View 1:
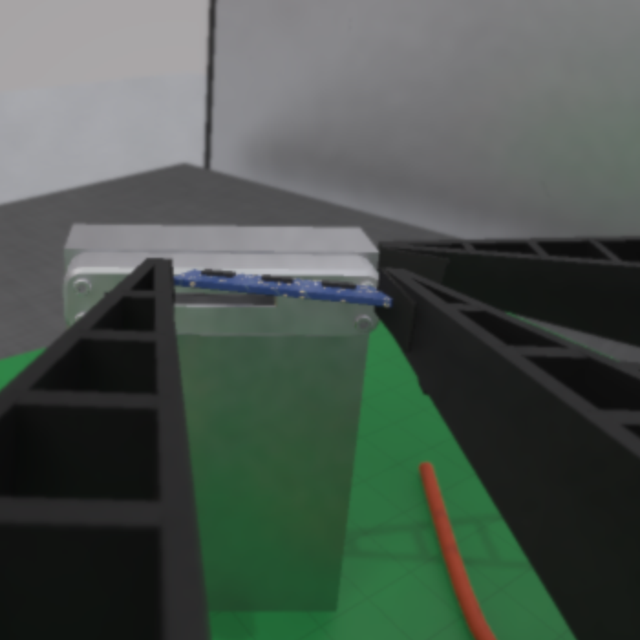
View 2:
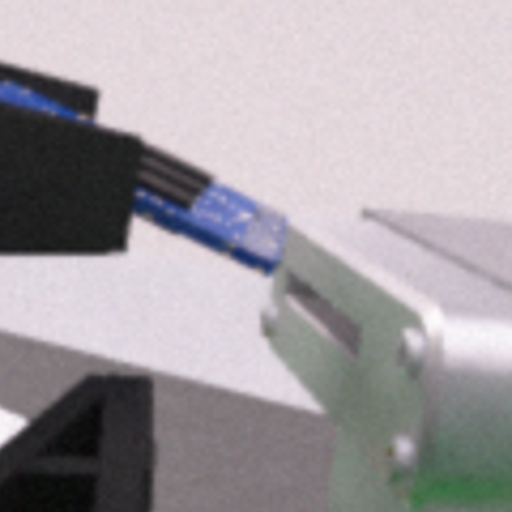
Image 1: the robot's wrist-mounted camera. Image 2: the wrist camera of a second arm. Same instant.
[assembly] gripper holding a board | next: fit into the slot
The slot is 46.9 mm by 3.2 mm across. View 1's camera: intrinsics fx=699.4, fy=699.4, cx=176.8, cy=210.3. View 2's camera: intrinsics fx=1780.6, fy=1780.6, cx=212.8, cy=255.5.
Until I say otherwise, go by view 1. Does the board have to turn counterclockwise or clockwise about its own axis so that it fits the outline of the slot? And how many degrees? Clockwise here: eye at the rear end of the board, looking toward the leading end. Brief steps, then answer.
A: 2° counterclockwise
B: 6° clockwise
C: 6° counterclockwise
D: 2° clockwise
Across its leading end, its midline runs from [195, 272] to [369, 288]
Matched to the slot, that would run from [195, 275] to [369, 285]
So it's rolled about 2° clockwise
Answer: A
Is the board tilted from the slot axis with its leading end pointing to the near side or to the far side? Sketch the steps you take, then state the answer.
If it were straight, the board would be seen about 26° from end-on
It's seen about 4° from end-on
Its rear end leans 26 - 4 = 22° to the near side, so its leading end points to the far side
Answer: far side
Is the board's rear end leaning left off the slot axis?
yes
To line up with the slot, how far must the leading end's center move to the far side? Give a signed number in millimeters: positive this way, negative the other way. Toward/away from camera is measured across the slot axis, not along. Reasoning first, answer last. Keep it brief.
View 1: leading end at [280, 280], slot at [190, 299]
View 2: leading end at [280, 244], slot at [318, 311]
Let g be the gap along the axis, d the offset away from view 1's camera, and s the offset to the right in view 1
s ≈ 24.6 mm
In view 1 it looks -3.2 mm out along the axis: 0.43 g + 0.89 d - 0.13 s = -3.2
In view 2 it looks 4.6 mm out along the axis: 0.98 g - 0.02 d - 0.2 s = 4.6
Solving: g = 9.6 mm, d = -4.6 mm
Answer: +4.6
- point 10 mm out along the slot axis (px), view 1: [191, 316]
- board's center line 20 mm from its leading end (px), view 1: [279, 286]
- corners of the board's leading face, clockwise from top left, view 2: [289, 216], [278, 263], [270, 278], [283, 228]
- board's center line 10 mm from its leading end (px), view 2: [197, 203]
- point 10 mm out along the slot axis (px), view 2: [237, 304]
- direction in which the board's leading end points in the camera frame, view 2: [0.90, 0.44, -0.01]
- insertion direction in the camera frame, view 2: [0.99, 0.08, 0.14]
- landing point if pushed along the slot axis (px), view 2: [367, 251]
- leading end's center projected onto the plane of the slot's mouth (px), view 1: [275, 265]
